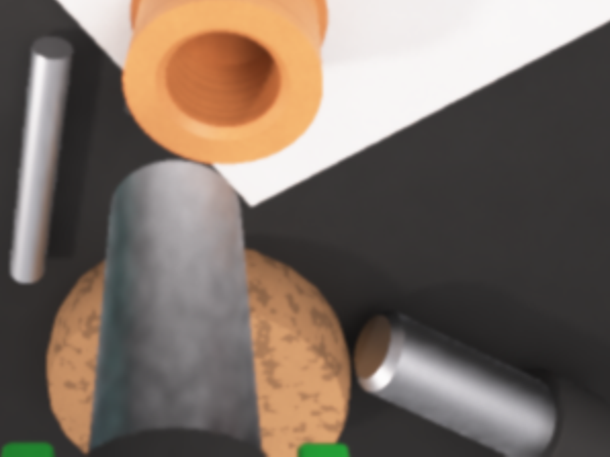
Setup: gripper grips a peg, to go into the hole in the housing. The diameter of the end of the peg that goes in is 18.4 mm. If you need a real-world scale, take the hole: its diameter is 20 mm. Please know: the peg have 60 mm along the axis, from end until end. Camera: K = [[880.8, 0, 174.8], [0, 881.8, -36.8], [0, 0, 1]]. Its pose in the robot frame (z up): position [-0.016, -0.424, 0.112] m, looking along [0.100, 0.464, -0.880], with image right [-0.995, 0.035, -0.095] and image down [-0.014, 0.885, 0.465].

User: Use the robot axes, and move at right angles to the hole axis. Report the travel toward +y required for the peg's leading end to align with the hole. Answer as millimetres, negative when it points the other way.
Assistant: -0.7
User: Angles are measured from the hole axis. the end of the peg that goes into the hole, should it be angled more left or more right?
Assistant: right
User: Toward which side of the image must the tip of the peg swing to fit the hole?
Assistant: Right
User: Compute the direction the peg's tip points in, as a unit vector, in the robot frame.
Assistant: [0.10, 0.01, -1.00]
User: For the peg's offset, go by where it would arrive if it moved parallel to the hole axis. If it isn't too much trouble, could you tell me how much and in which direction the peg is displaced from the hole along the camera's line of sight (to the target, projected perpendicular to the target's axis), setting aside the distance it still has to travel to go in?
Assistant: 1.2 mm away from the camera
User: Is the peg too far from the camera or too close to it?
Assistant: Too far from the camera, by 1.2 mm.
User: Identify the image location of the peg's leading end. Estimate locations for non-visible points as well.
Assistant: (175, 202)
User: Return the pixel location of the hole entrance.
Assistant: (222, 86)
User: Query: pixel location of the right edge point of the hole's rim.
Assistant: (280, 93)
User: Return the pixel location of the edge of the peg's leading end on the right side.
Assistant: (224, 205)
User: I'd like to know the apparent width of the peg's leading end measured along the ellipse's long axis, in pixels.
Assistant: 100 px
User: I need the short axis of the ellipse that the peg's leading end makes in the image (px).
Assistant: 77 px
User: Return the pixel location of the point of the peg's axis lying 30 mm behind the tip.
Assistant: (175, 385)
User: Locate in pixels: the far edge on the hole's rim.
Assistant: (216, 132)
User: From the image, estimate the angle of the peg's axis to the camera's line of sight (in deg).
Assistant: 42°
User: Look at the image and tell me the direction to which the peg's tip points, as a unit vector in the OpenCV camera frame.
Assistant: [0.00, -0.45, 0.89]
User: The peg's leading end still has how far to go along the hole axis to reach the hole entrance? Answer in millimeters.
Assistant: 27.7 mm
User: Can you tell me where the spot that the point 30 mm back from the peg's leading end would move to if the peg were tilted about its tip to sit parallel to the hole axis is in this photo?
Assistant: (150, 387)
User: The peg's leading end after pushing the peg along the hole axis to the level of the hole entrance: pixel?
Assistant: (190, 88)
